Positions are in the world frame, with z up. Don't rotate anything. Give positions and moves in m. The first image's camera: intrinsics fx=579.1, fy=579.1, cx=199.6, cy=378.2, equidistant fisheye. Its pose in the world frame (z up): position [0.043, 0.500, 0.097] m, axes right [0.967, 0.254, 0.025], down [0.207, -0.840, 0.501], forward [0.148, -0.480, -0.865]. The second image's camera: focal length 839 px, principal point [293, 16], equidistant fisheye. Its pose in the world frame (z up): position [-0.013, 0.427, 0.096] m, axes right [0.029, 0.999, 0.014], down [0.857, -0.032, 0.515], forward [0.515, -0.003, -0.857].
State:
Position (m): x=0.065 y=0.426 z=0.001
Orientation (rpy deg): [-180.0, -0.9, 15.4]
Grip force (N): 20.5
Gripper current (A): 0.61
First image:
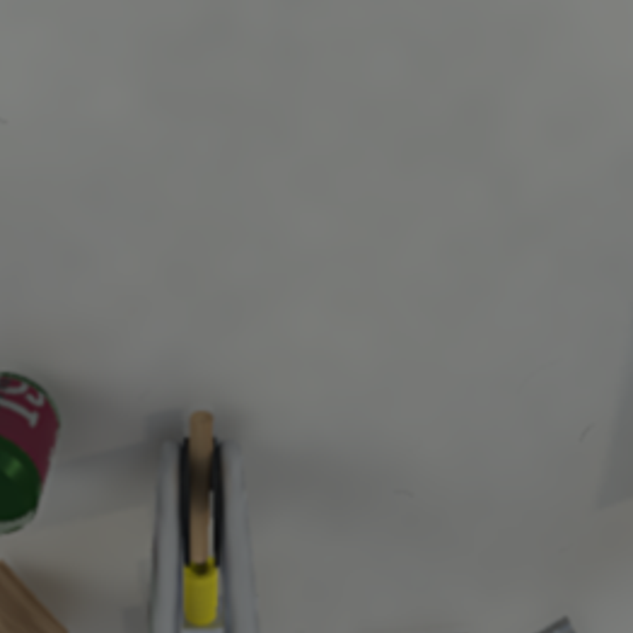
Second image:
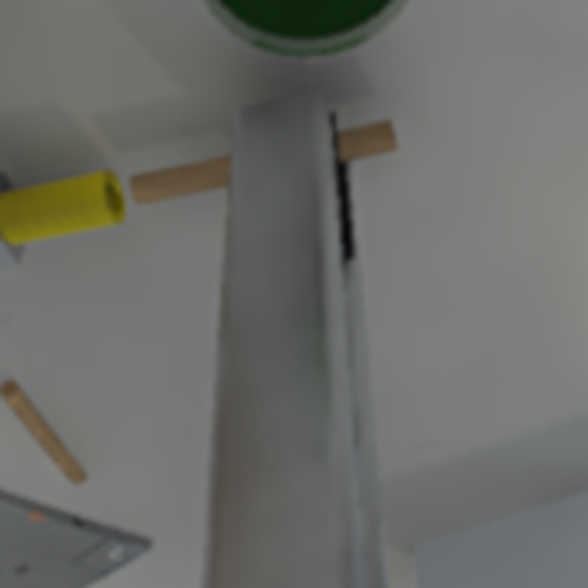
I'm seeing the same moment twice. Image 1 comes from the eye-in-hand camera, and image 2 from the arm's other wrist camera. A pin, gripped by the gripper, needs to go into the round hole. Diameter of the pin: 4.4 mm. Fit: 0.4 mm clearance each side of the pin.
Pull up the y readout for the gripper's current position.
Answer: 0.426
